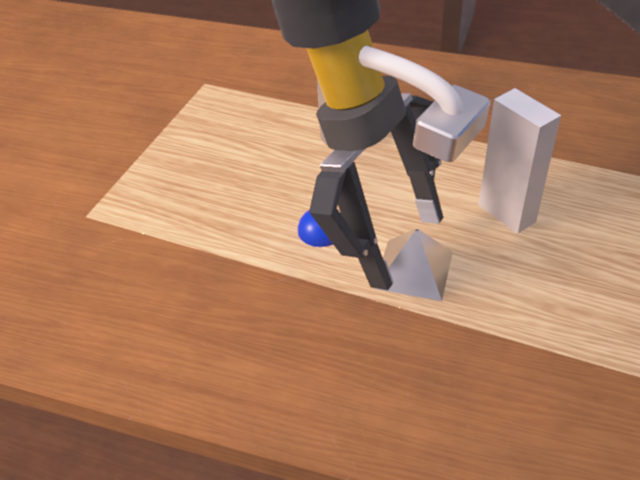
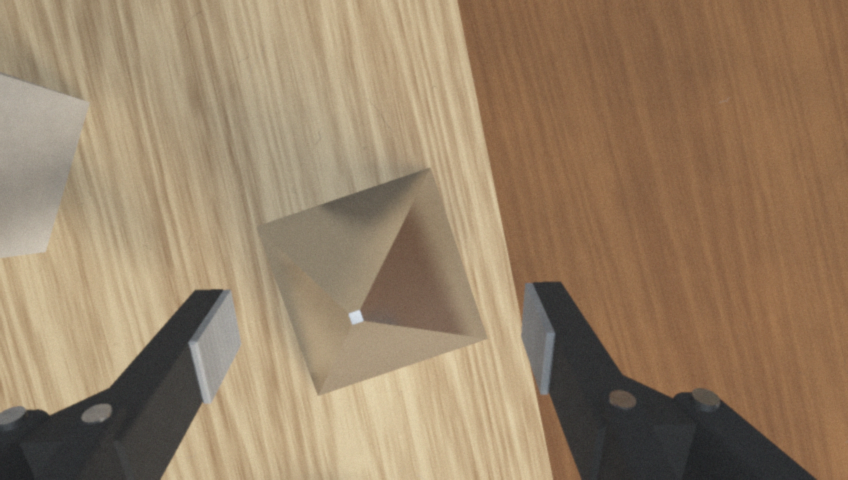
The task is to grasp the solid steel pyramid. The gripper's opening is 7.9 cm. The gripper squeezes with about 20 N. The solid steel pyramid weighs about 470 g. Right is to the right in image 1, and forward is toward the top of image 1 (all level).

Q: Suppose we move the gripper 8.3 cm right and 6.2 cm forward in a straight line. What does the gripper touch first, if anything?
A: The solid steel pyramid
